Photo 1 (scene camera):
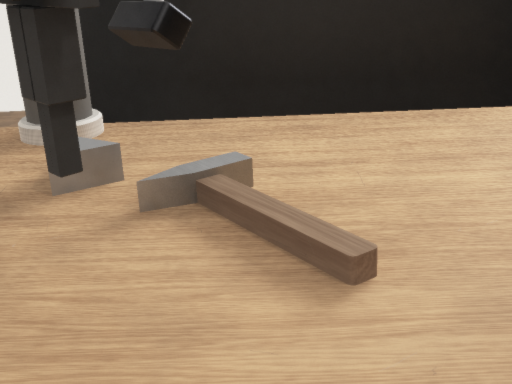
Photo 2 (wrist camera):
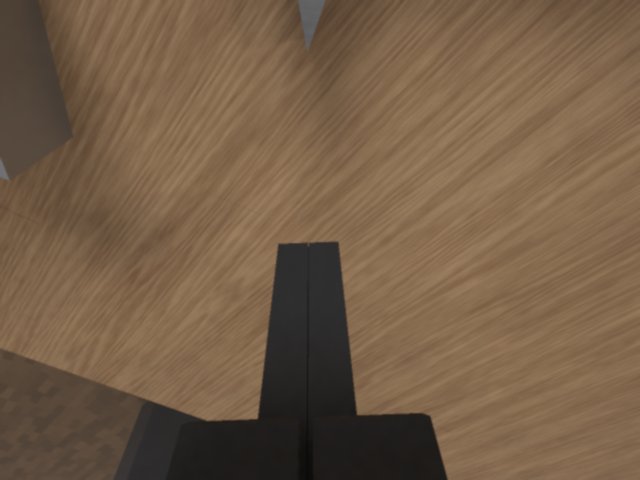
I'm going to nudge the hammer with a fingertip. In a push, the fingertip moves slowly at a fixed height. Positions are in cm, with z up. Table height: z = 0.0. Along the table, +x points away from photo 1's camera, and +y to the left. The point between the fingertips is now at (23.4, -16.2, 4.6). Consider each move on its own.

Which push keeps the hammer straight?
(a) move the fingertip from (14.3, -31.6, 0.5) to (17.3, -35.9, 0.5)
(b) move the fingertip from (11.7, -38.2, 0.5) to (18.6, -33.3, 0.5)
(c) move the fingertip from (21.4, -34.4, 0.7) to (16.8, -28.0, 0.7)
(b)
